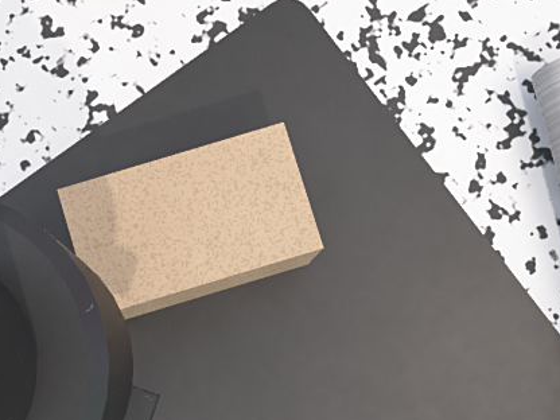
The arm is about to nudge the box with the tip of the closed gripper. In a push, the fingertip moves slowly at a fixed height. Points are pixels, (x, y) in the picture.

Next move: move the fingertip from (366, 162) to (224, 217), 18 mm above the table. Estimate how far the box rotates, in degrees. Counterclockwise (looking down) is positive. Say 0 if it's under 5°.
0
